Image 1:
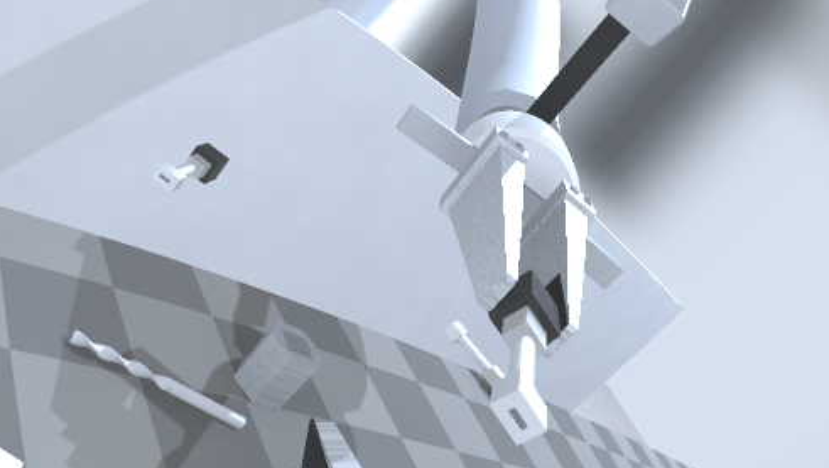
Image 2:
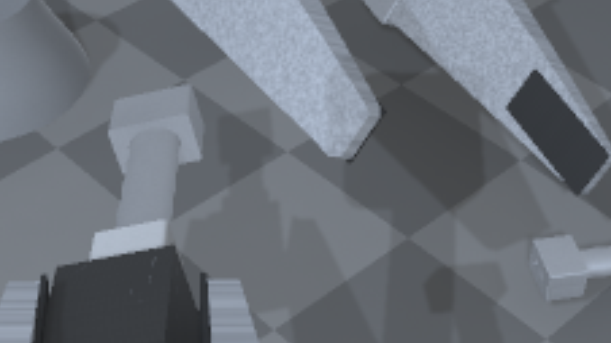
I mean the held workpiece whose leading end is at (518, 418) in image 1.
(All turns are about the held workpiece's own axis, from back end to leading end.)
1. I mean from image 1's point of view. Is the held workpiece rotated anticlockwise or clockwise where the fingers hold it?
clockwise

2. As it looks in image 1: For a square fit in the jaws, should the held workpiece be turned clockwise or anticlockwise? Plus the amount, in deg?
anticlockwise, 16°

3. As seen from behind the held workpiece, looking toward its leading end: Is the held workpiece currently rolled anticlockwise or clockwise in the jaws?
anticlockwise

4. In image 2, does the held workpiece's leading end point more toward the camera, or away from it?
away

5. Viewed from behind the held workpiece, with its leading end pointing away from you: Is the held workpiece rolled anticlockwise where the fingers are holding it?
yes
